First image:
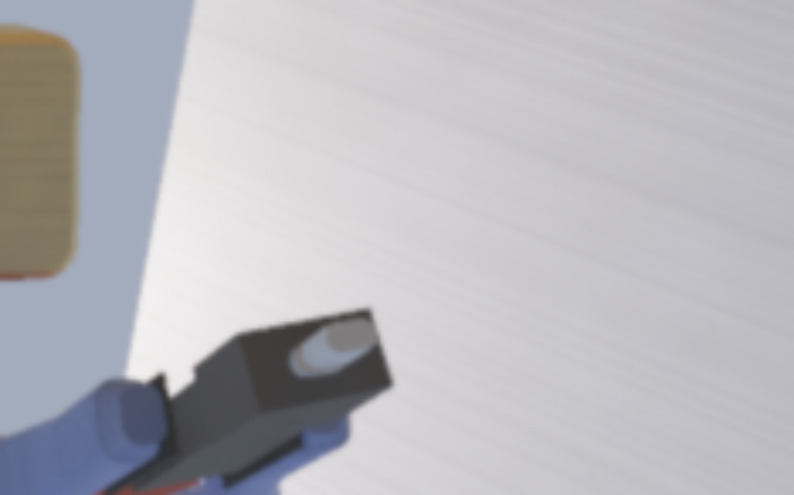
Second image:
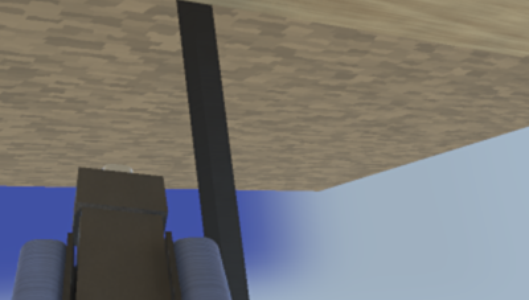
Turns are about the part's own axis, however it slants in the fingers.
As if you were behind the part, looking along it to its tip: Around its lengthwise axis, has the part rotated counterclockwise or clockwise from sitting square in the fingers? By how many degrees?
clockwise, 7 deg

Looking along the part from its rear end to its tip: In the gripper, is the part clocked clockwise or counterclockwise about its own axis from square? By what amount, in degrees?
clockwise, 7 deg
